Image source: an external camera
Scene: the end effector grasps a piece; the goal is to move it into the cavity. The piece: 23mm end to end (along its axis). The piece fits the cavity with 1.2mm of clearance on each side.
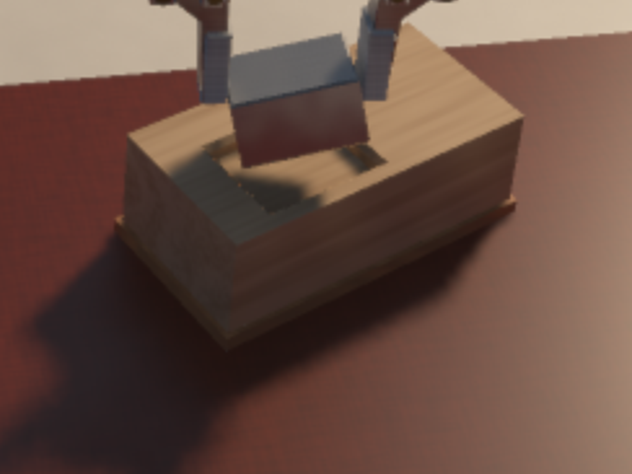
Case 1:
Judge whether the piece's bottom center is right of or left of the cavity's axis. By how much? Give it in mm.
Right, 1 mm
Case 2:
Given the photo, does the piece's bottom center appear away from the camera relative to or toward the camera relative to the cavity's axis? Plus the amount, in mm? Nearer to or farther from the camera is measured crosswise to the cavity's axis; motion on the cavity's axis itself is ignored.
Toward, 1 mm
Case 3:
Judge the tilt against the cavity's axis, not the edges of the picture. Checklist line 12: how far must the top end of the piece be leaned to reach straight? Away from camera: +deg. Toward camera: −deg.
-6°
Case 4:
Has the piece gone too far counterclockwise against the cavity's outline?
No
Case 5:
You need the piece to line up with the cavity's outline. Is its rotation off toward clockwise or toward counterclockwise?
It's off toward clockwise.
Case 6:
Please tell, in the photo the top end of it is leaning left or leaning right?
left
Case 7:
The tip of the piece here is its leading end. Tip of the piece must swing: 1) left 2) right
1
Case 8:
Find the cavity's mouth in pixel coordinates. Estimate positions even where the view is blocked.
(294, 154)
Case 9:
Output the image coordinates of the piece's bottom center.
(299, 131)
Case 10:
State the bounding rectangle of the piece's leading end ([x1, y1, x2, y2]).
[234, 94, 367, 169]
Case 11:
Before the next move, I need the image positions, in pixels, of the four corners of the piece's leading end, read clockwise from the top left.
(234, 120), (352, 94), (367, 142), (245, 169)
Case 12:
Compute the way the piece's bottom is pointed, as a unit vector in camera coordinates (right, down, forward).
[0.17, 0.92, 0.36]
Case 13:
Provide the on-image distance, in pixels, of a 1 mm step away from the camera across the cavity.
2.1
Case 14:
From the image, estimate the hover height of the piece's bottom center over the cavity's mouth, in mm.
10 mm
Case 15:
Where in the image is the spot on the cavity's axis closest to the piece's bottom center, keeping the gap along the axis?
(297, 128)
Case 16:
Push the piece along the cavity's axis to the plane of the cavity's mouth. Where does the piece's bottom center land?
(296, 157)
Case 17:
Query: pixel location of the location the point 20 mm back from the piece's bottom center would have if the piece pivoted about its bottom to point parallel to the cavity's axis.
(305, 79)
